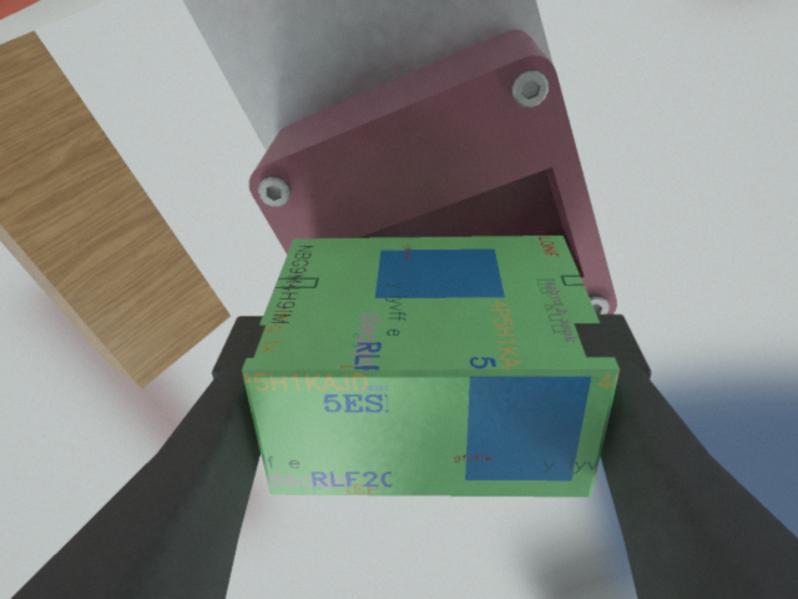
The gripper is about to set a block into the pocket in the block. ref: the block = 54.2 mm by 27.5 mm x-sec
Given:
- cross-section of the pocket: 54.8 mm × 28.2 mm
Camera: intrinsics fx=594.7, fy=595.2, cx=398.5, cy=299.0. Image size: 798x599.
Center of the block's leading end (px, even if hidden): (426,292)
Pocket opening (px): (449,265)
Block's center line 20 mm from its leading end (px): (427,350)
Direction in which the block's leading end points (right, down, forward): [0.03, -0.55, 0.83]
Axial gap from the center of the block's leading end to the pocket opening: 9 mm
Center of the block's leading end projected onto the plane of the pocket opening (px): (426,270)

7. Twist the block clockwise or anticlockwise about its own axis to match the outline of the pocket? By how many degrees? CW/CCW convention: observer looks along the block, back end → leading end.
21 degrees anticlockwise

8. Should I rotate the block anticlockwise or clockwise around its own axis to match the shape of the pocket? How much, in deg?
21 degrees anticlockwise

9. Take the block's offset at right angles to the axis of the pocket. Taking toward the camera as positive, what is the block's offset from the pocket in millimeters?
-1 mm

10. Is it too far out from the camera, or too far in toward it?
Too far out from the camera, 1 mm.
